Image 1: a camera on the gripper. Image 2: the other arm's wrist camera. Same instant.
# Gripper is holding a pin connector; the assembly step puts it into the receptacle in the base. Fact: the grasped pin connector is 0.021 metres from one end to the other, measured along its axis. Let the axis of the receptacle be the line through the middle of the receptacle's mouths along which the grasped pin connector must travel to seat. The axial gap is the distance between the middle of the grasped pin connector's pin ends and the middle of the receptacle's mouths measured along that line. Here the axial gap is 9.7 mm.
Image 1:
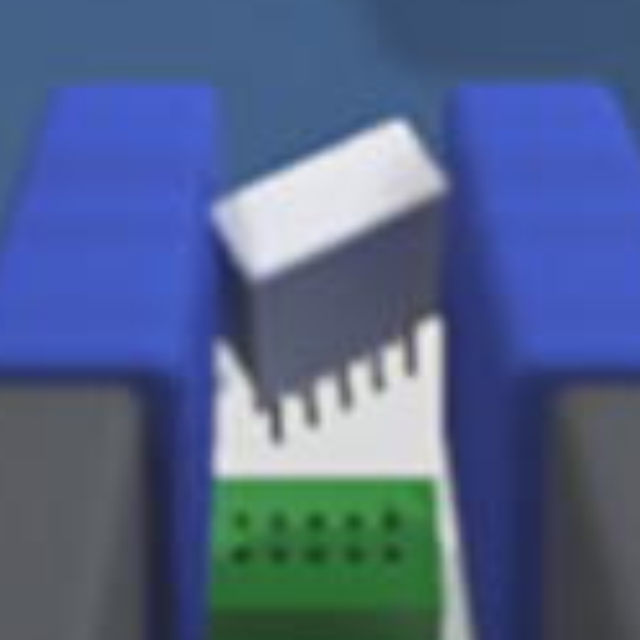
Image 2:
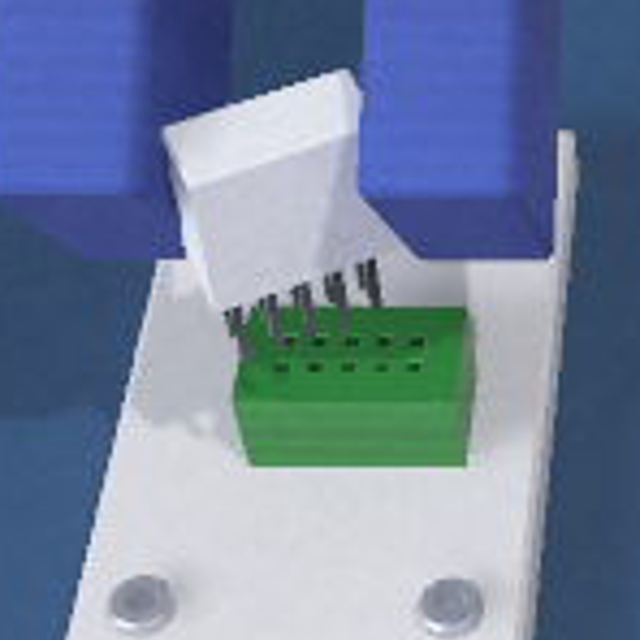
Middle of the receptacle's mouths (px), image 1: [315, 538]
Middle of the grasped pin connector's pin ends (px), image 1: [335, 392]
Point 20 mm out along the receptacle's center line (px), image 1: [317, 369]
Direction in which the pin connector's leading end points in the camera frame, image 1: [0.04, 0.75, 0.66]
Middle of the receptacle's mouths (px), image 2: [351, 352]
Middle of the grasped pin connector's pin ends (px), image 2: [305, 321]
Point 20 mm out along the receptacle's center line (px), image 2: [312, 176]
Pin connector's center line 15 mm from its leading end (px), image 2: [280, 182]
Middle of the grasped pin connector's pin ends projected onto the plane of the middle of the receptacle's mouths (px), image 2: [325, 403]
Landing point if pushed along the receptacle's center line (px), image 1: [333, 471]

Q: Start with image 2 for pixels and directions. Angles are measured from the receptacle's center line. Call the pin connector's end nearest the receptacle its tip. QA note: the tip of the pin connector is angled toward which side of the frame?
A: Left

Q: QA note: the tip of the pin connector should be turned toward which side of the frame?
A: Right

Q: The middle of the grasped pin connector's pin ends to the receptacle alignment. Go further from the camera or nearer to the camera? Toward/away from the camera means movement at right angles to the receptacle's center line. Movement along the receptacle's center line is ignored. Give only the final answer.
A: Further

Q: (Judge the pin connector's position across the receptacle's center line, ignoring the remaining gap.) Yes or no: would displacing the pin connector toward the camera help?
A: No

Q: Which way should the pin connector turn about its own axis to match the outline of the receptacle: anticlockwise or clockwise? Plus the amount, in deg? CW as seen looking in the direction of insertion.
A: Clockwise, 29 degrees

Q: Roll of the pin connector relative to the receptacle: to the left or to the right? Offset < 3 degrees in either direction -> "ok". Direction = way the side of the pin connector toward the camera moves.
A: Right

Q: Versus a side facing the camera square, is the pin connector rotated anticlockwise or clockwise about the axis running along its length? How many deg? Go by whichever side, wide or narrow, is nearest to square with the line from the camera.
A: Anticlockwise, 13 degrees

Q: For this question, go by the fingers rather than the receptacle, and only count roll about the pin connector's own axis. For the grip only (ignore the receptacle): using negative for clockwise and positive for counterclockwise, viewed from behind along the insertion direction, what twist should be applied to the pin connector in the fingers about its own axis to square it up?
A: -29°

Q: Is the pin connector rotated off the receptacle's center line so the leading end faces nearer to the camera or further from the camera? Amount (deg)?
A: Further, 1 degree

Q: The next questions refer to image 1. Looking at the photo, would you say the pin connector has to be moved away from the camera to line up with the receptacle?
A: No

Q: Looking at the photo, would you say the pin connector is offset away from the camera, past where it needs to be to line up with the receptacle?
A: Yes
